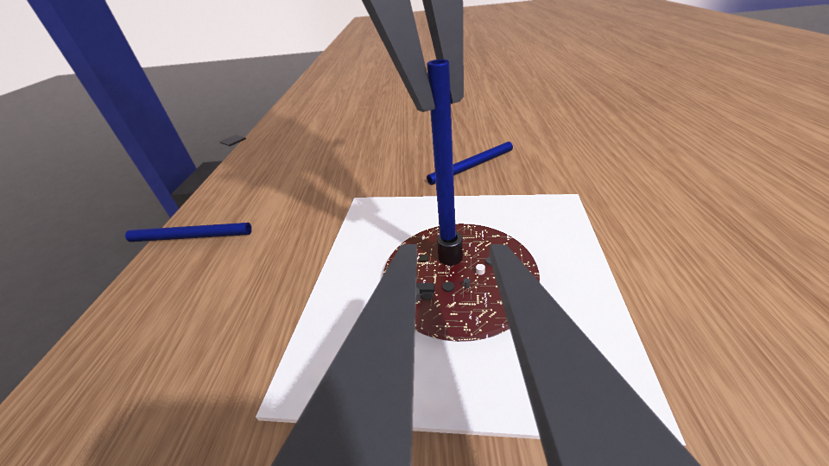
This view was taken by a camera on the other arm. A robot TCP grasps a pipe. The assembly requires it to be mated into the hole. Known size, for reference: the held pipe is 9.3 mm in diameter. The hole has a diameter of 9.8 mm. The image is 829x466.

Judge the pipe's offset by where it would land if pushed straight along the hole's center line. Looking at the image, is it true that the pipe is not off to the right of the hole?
Yes
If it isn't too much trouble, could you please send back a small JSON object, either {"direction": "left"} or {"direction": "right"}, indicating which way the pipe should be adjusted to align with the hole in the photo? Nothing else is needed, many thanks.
{"direction": "right"}
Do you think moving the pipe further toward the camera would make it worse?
Yes
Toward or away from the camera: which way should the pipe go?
Away from the camera
